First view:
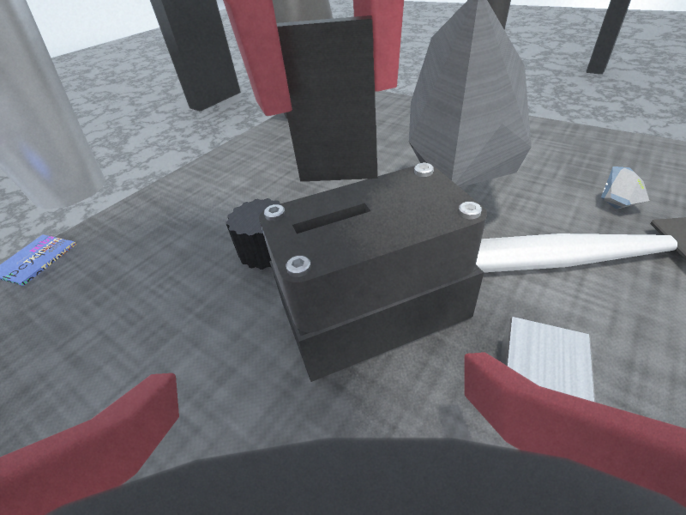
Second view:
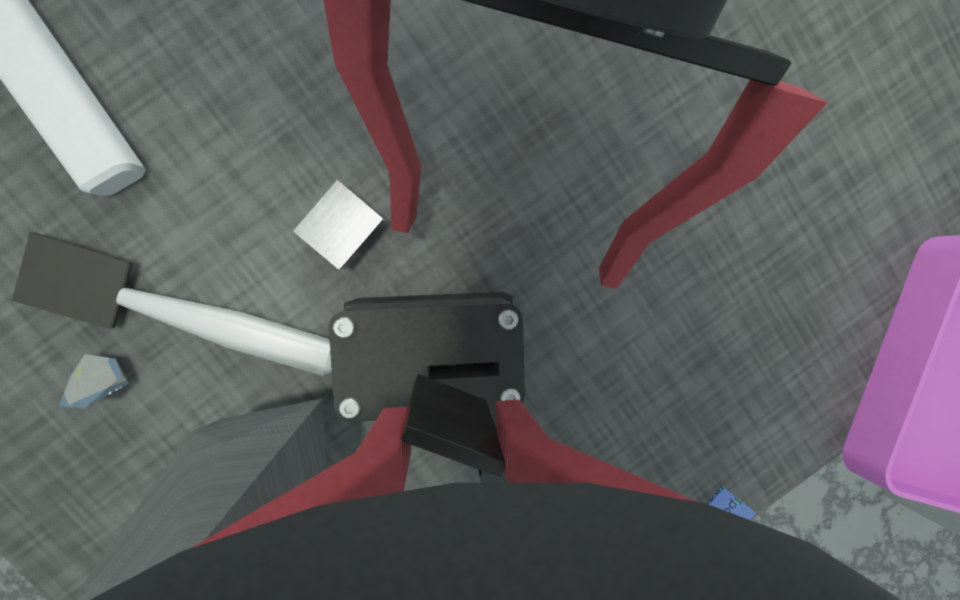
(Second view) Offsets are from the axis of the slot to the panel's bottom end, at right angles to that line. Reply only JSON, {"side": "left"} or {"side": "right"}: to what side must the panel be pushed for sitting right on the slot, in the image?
{"side": "right"}
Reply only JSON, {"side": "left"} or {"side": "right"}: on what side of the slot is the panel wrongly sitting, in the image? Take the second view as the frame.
{"side": "left"}
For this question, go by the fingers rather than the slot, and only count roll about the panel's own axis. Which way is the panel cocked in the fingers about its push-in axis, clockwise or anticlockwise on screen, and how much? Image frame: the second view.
clockwise, 25°
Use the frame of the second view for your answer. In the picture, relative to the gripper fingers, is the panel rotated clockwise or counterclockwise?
It's rotated clockwise.
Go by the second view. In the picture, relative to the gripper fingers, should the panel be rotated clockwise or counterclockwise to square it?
It should be rotated counterclockwise.
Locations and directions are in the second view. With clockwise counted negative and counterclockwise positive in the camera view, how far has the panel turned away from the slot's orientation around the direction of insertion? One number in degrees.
-25°
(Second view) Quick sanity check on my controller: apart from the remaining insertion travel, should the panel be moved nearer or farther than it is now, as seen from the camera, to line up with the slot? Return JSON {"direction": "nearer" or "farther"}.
{"direction": "nearer"}
